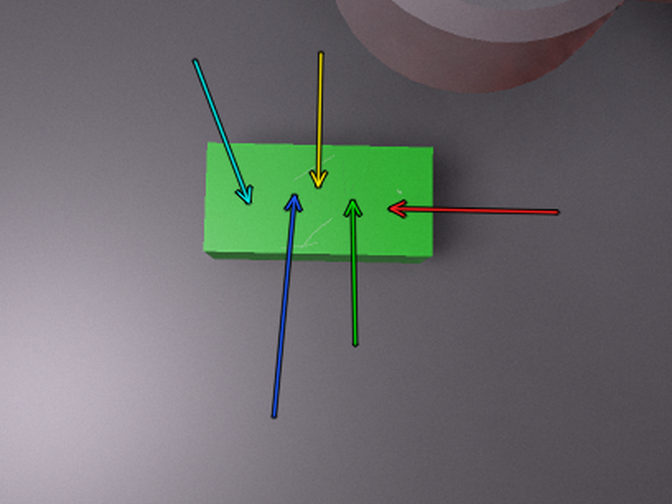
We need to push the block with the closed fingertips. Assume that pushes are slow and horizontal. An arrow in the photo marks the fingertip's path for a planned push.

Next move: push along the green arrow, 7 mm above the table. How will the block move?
It slides, and turns counterclockwise by about 25° (seen from above).
